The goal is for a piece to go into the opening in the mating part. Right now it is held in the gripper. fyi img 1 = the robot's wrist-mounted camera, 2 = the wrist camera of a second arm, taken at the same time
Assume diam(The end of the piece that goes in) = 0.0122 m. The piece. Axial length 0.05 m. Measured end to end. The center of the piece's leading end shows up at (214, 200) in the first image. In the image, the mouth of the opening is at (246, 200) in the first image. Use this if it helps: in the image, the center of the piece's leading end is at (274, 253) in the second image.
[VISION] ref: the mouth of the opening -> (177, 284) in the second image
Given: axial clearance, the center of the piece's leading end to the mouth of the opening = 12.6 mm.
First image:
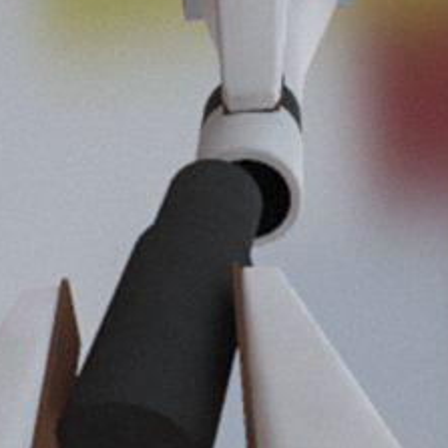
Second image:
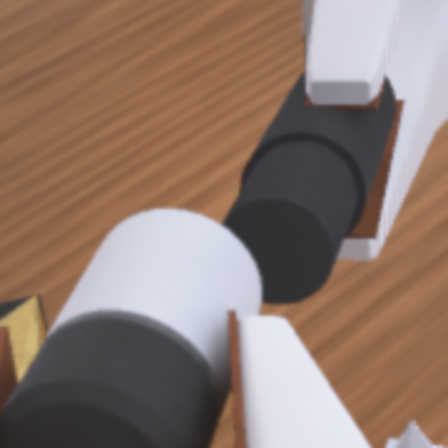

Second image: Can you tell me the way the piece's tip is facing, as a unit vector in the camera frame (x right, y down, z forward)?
[-0.28, 0.48, -0.83]
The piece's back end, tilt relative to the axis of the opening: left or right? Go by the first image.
Left
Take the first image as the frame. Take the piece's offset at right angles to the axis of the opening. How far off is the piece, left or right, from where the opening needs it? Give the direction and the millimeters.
4 mm left
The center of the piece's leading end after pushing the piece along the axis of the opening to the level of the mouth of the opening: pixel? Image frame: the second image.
(250, 317)
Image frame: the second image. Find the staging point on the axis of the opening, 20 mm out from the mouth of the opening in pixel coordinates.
(222, 190)
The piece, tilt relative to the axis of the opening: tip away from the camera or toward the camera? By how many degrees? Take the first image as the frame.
Toward, 1 degree
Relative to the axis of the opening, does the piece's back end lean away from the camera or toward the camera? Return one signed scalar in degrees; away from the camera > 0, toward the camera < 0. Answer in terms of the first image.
1
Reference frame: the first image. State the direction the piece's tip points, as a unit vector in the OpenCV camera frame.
[0.21, -0.59, 0.78]
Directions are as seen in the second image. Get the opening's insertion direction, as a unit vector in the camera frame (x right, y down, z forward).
[-0.27, 0.57, -0.78]
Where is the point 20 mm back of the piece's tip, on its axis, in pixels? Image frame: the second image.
(306, 184)
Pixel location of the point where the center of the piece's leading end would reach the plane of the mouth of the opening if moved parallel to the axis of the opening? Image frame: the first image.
(219, 157)
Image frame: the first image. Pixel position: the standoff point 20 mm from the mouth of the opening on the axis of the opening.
(240, 275)
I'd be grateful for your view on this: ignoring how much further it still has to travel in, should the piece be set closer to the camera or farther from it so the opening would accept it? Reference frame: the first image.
farther
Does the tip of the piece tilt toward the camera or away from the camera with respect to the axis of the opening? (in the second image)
Toward
